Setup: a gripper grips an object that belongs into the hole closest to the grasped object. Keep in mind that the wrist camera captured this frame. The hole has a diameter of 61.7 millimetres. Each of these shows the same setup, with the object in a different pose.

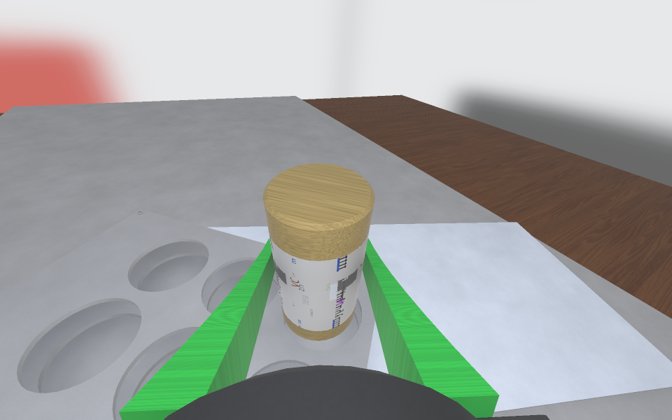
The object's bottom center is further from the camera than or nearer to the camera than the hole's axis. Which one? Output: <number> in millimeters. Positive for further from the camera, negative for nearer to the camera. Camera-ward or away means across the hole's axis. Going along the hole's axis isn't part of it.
-0.1

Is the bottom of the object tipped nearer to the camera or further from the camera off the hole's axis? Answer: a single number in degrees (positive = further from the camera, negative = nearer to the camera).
4

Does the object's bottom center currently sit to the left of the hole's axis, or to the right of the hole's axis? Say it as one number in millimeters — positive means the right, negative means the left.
-3.4
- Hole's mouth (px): [322, 309]
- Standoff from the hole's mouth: 6.4 mm

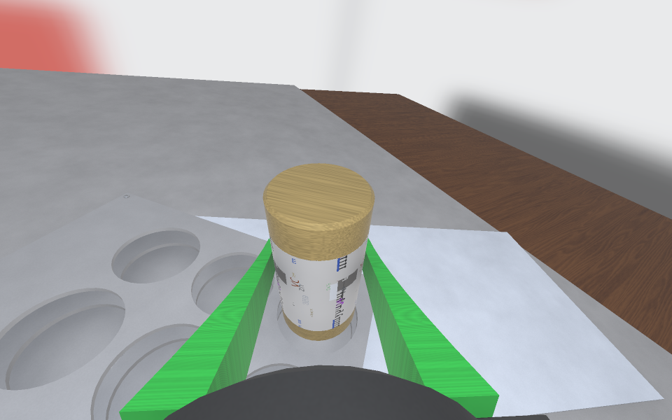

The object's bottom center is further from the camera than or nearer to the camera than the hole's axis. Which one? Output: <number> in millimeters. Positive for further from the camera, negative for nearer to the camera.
3.9

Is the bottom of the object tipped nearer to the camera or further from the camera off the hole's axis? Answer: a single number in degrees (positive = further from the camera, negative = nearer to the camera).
3
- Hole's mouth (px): [318, 311]
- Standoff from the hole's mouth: 3.5 mm

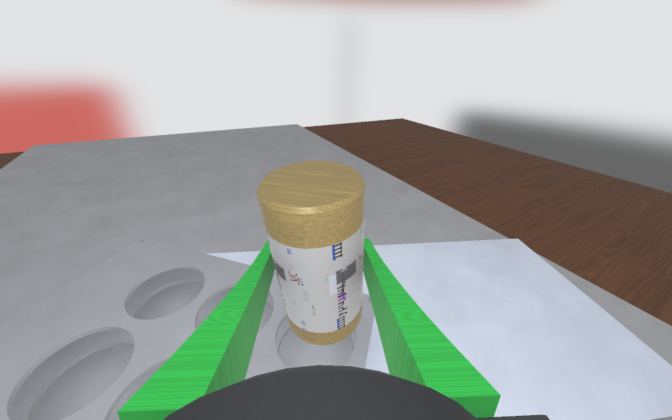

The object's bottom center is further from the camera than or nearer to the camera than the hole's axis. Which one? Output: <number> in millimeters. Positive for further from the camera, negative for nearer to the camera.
5.5

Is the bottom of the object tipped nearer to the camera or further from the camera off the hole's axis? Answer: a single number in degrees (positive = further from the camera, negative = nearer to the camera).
3

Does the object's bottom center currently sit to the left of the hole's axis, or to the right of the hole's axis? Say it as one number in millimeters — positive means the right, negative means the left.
6.5
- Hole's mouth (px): [316, 334]
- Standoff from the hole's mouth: 21.5 mm

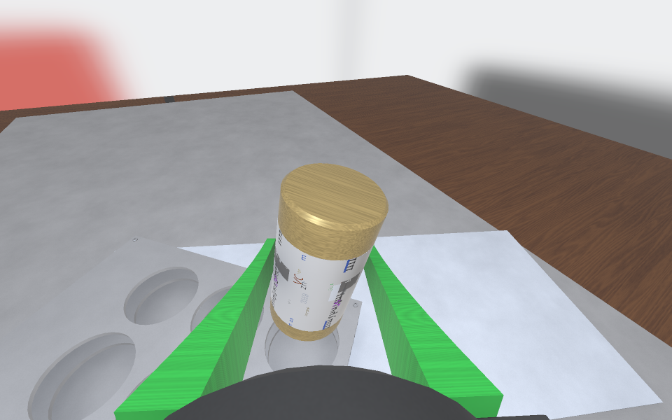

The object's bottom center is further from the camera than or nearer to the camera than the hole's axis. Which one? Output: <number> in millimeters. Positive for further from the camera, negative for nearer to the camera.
7.5

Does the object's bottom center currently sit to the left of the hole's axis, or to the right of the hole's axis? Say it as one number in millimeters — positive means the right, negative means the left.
5.5
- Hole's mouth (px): [302, 340]
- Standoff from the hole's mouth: 40.9 mm

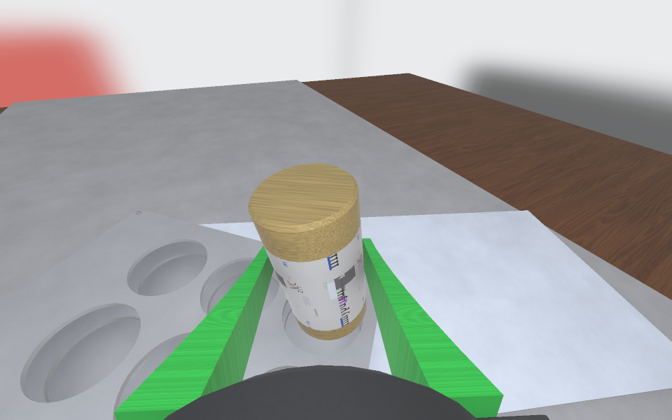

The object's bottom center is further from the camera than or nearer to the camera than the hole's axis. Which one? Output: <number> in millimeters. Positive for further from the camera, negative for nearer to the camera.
4.3

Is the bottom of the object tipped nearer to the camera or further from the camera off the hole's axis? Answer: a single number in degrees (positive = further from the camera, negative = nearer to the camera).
1

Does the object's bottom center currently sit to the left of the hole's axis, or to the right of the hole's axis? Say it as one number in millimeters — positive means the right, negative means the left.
5.4
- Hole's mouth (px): [323, 312]
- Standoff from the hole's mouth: 4.2 mm

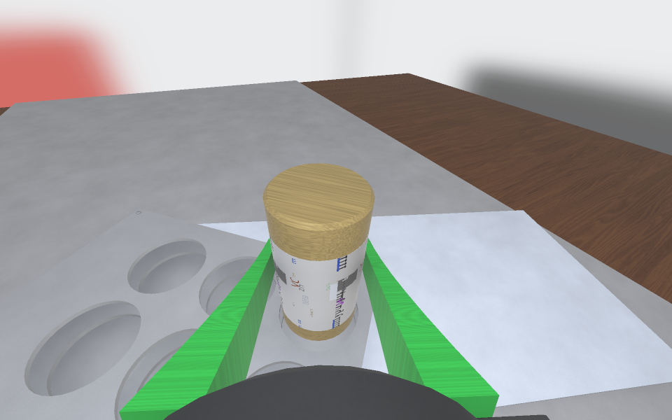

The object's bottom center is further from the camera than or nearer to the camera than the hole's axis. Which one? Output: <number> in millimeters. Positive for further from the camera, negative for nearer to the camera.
0.0

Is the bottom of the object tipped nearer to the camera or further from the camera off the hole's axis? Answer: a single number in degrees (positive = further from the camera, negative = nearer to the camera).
0

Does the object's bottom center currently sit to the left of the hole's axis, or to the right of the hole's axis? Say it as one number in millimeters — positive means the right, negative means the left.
0.0
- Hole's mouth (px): [319, 309]
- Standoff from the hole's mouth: 6.7 mm

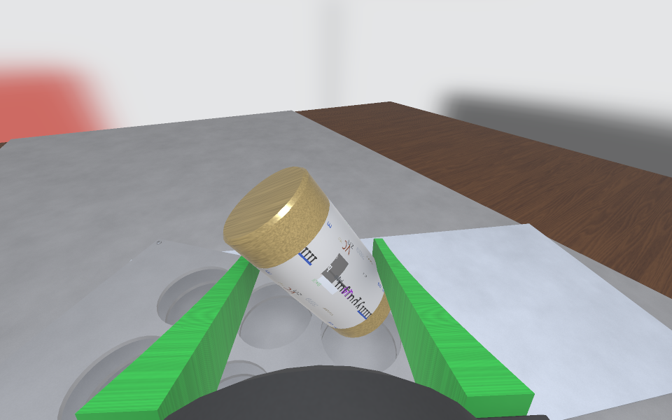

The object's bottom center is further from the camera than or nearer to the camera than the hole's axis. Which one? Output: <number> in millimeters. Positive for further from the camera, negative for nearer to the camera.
8.9

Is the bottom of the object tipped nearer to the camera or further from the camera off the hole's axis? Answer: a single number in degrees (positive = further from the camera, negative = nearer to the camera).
12

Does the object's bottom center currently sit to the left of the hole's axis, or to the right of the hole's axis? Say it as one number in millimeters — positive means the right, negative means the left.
-4.1
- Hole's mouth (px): [360, 331]
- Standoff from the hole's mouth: 25.3 mm
